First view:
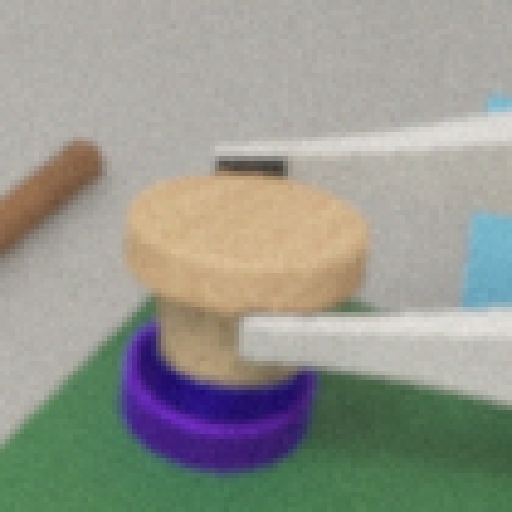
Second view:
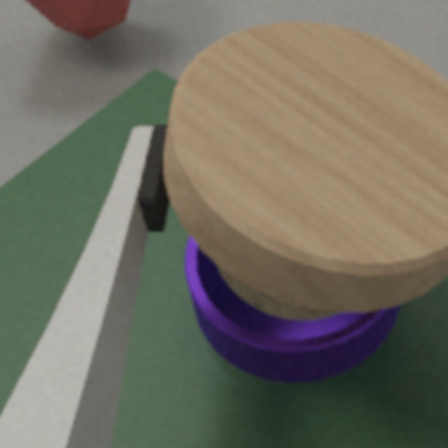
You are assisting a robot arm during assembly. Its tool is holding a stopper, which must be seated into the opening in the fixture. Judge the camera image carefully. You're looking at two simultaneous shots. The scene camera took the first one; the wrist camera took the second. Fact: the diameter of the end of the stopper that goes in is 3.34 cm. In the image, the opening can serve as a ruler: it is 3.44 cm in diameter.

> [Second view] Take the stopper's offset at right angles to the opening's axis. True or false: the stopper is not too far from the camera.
True

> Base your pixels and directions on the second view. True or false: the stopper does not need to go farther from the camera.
False

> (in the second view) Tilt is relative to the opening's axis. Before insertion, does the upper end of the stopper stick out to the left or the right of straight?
right
